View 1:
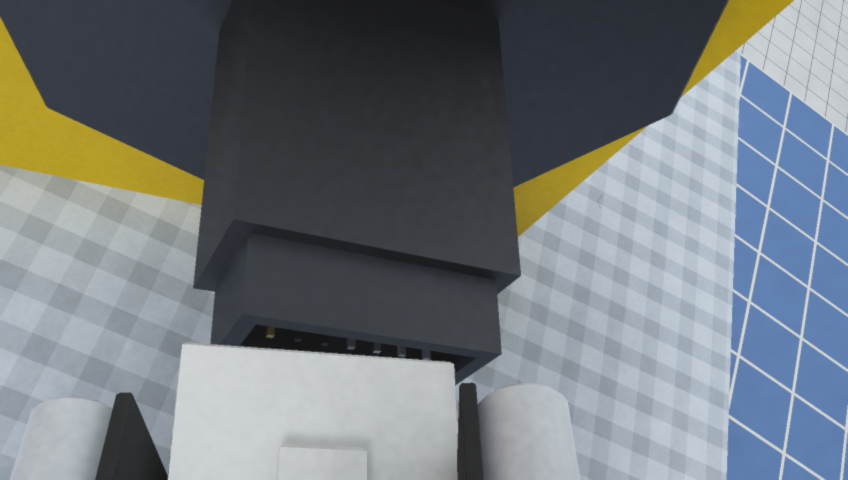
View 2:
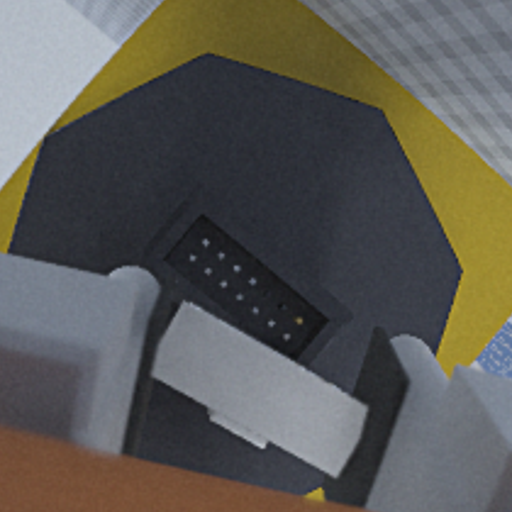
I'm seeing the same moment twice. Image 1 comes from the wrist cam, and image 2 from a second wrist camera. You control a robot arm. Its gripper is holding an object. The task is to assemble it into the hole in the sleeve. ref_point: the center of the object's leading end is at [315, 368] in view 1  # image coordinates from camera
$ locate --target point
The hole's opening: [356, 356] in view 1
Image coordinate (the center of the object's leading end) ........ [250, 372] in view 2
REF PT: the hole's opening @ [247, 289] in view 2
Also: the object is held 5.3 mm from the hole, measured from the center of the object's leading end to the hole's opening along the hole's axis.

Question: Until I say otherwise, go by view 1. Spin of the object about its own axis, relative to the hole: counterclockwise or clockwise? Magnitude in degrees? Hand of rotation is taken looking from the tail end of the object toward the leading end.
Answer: counterclockwise, 10°
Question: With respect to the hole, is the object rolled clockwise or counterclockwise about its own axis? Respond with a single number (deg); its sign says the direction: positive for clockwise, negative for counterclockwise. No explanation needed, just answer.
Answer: -10
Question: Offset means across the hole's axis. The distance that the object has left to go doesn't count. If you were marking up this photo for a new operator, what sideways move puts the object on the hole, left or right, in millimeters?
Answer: Right, 4.0 mm
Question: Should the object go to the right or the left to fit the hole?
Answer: It should go to the right.
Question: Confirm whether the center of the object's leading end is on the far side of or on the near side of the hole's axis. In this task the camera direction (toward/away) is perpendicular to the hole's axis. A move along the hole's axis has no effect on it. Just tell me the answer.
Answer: near side
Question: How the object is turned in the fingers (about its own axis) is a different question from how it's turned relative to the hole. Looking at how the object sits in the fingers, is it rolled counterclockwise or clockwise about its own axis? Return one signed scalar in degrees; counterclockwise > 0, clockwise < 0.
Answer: -16
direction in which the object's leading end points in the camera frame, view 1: [-0.03, -0.88, 0.47]
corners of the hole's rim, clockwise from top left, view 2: [201, 212], [330, 320], [291, 366], [162, 259]
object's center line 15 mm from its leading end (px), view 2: [258, 386]
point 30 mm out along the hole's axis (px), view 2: [263, 290]
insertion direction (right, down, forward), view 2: [-0.07, -0.16, 0.98]
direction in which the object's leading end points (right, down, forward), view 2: [-0.07, -0.16, 0.98]
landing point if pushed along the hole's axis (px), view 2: [248, 368]
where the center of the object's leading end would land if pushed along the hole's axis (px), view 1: [316, 314]
